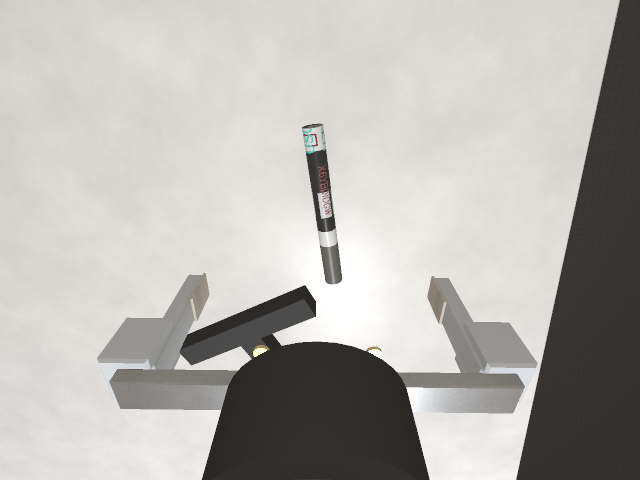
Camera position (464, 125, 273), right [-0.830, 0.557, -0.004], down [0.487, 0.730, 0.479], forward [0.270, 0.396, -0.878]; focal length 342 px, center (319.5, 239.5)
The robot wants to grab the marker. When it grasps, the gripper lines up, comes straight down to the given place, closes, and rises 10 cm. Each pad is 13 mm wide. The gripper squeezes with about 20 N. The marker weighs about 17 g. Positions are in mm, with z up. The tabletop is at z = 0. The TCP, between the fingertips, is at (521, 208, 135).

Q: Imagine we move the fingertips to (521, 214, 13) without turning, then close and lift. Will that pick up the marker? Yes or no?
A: No

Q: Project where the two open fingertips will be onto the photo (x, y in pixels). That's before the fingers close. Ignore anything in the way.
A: (257, 200) and (391, 202)

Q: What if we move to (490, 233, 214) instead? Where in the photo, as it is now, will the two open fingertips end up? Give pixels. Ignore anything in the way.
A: (267, 452) and (633, 457)

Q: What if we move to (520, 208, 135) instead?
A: (209, 282) and (431, 285)

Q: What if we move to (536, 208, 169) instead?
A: (156, 348) and (416, 351)

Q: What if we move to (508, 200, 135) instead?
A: (216, 261) and (445, 264)

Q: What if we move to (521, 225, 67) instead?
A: (254, 242) and (412, 244)

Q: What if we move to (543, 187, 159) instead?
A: (120, 308) and (375, 311)

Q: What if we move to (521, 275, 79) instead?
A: (295, 301) and (447, 303)

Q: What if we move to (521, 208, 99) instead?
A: (226, 246) and (411, 249)
